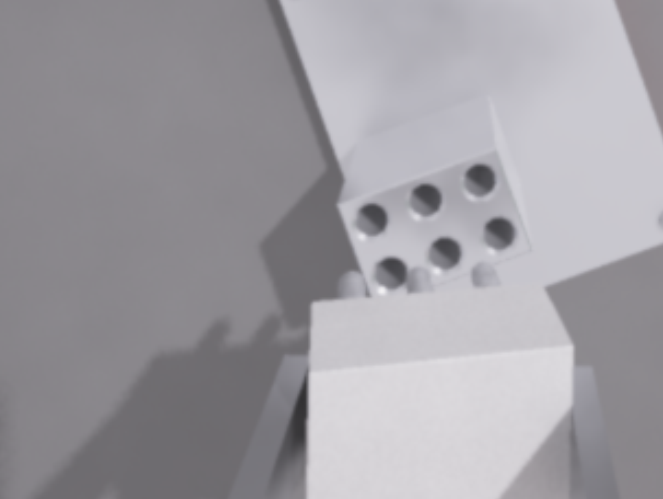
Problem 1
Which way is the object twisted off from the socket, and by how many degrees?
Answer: Clockwise, 21°

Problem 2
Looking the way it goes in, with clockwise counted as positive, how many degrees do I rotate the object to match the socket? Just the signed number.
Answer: -21

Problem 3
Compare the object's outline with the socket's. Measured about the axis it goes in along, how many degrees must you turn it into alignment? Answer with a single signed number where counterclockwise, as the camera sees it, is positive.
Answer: +21 degrees

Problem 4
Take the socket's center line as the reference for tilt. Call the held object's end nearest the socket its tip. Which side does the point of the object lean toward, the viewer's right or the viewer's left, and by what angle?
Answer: The viewer's left, 9°

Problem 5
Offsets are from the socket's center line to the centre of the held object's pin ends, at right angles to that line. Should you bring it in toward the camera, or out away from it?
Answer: In toward the camera

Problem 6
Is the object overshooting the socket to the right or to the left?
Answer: left

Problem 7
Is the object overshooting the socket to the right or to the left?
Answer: left

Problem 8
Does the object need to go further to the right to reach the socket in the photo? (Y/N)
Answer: Y

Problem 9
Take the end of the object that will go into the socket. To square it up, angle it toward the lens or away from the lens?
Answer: Toward the lens

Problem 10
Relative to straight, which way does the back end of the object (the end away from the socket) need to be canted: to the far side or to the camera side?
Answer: Far side

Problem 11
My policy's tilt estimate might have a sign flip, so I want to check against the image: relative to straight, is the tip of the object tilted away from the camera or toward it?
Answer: The tip is tilted away from the camera.
